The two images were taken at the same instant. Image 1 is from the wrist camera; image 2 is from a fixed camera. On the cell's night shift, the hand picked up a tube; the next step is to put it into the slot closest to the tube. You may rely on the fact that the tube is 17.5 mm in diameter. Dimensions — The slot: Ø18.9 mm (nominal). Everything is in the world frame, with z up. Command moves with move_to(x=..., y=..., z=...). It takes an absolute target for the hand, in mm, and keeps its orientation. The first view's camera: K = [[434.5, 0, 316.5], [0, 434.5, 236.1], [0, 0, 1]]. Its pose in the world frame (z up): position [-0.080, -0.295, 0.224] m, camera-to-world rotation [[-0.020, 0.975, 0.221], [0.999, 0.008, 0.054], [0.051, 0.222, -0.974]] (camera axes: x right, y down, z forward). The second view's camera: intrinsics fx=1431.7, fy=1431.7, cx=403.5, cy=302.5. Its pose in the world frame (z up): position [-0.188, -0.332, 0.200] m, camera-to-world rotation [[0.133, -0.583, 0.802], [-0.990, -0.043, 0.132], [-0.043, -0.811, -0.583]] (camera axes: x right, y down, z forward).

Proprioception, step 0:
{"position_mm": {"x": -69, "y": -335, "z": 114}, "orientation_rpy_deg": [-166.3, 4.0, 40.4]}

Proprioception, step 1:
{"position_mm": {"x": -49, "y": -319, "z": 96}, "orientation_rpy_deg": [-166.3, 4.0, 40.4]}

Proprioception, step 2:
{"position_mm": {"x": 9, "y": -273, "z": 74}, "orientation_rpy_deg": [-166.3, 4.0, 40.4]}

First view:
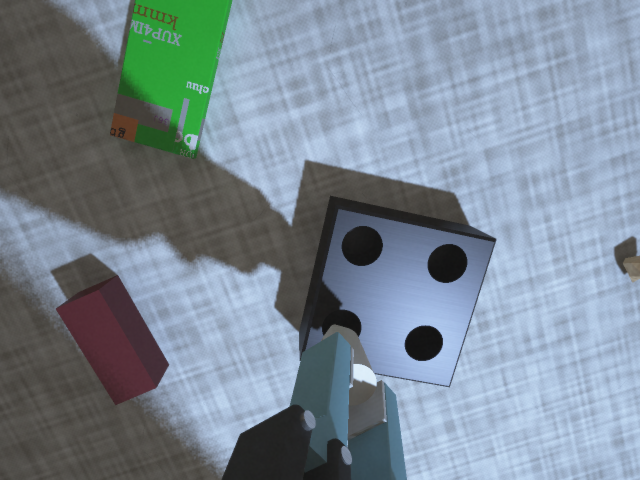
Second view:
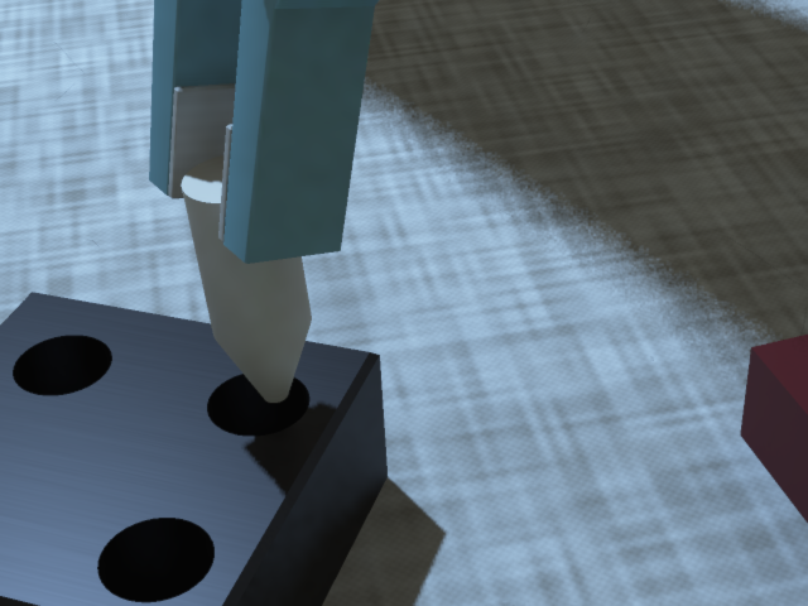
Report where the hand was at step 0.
{"x": -69, "y": -335, "z": 114}
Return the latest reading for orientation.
[-166.3, 4.0, 40.4]
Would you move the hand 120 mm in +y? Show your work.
Now at {"x": 9, "y": -273, "z": 74}
Move by {"x": 0, "y": 120, "z": 0}
x: 9 + 0 = 9
y: -273 + 120 = -153
z: 74 + 0 = 74
Answer: move_to(x=9, y=-153, z=74)
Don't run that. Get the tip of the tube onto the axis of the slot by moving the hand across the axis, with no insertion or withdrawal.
move_to(x=10, y=-269, z=74)
